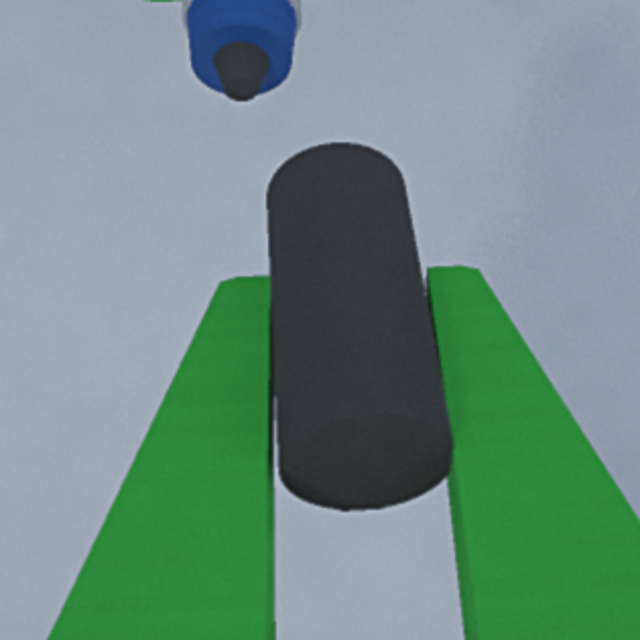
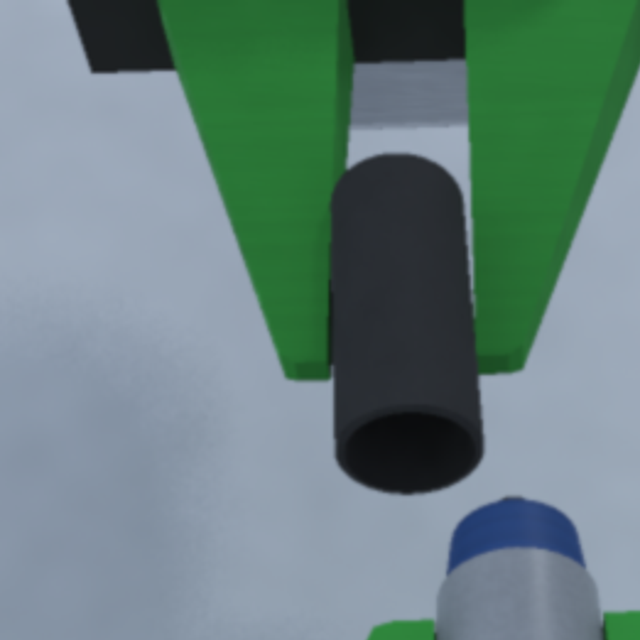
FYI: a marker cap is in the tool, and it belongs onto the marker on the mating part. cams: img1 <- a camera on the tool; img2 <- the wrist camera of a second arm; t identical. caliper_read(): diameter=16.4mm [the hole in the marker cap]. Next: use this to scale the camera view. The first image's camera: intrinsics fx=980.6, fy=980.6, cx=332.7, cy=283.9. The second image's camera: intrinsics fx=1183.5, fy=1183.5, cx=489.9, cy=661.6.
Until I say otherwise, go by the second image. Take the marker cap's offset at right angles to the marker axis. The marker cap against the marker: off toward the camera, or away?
away
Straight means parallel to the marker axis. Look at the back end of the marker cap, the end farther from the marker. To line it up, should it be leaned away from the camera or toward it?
Away
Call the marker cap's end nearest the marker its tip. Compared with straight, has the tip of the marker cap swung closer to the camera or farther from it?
farther
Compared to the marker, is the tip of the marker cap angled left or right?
Right.
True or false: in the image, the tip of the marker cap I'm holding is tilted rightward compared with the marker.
True
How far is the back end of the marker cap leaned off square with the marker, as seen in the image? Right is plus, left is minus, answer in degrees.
-3°
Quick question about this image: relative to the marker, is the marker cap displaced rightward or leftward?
It's displaced leftward.
